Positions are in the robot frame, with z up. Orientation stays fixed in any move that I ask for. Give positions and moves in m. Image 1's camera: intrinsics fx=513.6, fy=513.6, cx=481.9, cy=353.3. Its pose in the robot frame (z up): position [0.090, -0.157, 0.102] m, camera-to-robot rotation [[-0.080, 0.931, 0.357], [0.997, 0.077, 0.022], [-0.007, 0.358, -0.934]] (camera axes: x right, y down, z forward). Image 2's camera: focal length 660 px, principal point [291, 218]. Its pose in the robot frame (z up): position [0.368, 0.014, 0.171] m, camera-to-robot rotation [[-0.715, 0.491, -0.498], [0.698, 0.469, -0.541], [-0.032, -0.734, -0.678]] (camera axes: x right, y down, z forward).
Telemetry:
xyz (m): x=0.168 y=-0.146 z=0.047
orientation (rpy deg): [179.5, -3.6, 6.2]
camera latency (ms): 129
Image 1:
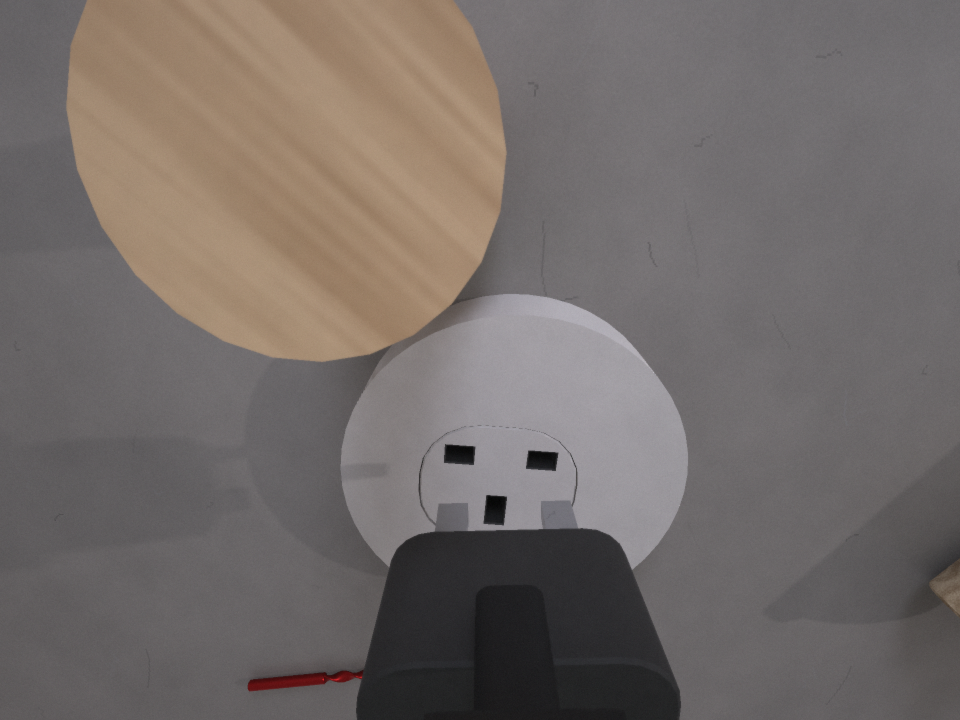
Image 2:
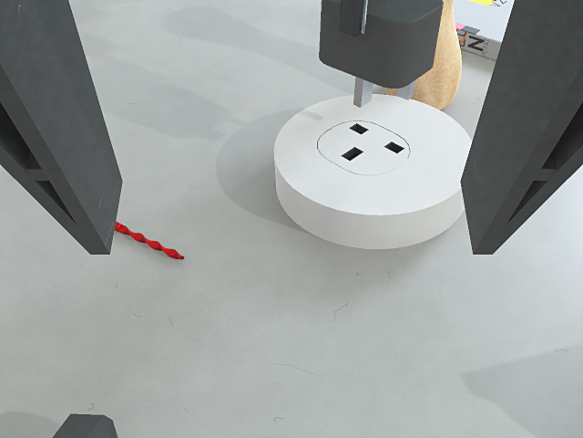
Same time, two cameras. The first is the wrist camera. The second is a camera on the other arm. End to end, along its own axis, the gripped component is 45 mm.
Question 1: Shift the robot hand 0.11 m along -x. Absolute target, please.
x=0.058 y=-0.146 z=0.047

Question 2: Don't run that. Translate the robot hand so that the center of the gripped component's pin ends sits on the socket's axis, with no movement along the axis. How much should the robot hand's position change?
x=0.003 y=-0.001 z=0.000
